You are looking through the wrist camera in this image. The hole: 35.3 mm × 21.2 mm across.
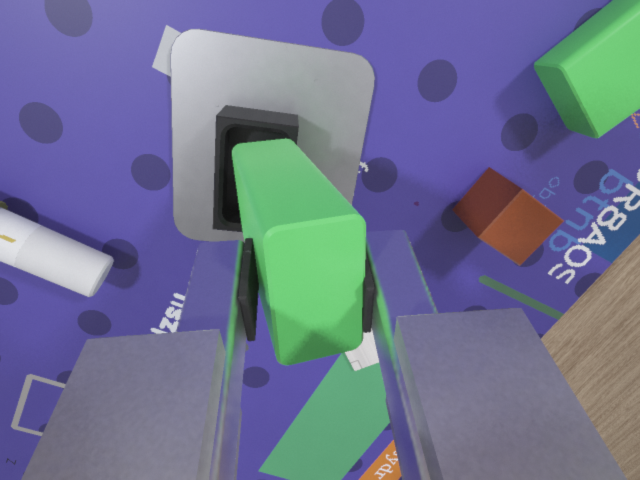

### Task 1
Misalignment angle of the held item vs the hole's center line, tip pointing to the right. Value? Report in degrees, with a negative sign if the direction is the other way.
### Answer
-12

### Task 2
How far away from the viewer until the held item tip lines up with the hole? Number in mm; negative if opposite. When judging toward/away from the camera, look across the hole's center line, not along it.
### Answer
1

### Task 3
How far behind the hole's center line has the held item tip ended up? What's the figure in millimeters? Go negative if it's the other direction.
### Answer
-1

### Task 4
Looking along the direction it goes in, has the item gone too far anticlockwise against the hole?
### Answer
Yes

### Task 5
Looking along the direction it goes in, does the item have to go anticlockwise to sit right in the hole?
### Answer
No

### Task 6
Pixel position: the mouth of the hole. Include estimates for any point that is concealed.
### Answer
[253, 180]

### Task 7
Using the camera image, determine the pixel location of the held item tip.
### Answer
[268, 192]

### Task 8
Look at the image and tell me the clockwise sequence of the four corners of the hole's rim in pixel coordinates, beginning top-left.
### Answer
[224, 126], [288, 134], [278, 228], [221, 223]

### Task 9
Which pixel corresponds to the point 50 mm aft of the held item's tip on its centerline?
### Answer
[306, 270]

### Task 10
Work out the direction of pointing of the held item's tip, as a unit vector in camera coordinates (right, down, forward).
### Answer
[-0.28, -0.45, 0.85]

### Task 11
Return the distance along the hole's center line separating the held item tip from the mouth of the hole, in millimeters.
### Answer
12 mm

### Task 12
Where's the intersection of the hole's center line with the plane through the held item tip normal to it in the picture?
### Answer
[250, 192]
